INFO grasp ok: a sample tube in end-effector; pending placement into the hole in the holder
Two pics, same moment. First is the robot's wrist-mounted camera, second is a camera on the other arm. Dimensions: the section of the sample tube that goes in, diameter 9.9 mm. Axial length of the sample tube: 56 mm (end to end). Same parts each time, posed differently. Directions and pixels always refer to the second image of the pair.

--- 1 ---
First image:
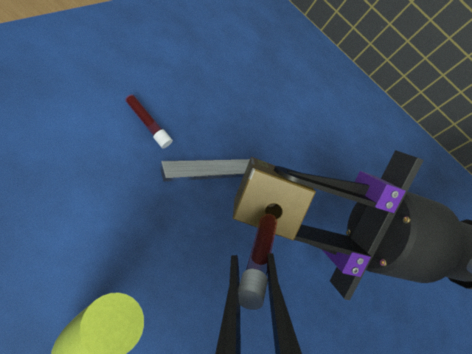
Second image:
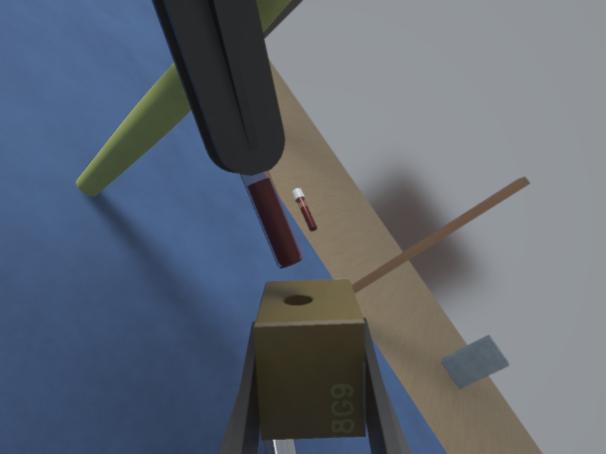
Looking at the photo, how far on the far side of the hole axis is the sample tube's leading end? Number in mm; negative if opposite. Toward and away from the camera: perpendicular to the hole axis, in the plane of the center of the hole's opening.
3
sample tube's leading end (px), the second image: (291,263)
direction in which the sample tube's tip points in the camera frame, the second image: [0.37, 0.93, 0.08]

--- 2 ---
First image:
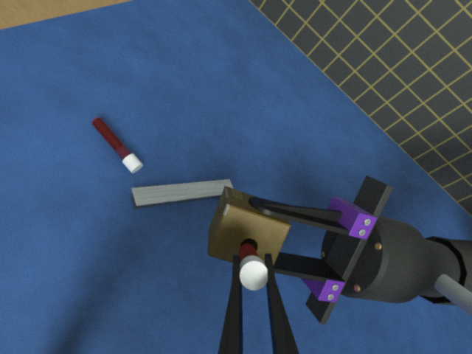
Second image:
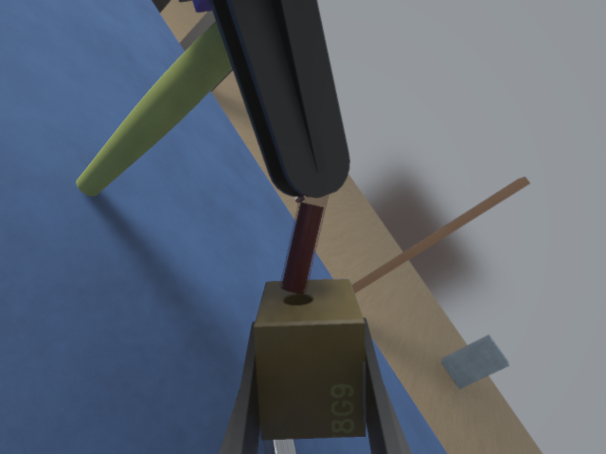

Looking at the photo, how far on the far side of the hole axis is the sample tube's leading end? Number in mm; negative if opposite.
1
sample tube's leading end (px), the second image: (292,290)
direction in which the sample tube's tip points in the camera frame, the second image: [-0.22, 0.97, 0.05]
